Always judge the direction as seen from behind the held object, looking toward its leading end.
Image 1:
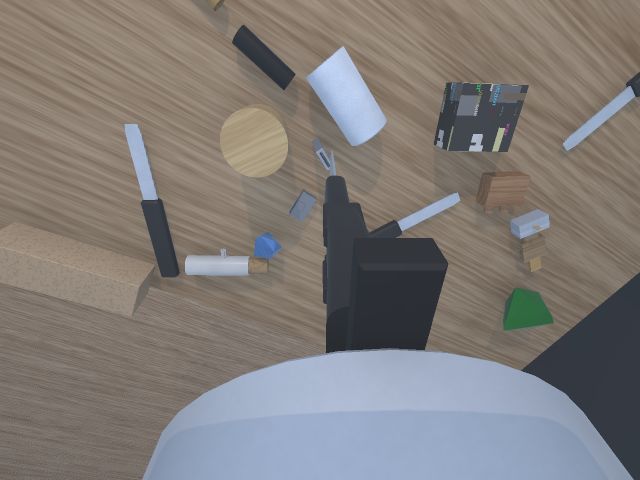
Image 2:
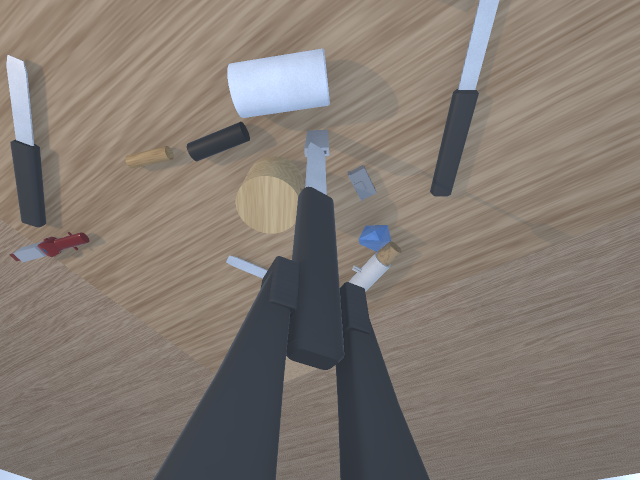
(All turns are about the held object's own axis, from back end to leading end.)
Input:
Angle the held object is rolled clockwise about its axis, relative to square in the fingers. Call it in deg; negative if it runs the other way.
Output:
3
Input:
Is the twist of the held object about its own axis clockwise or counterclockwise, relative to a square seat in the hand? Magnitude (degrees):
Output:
Clockwise, 3°
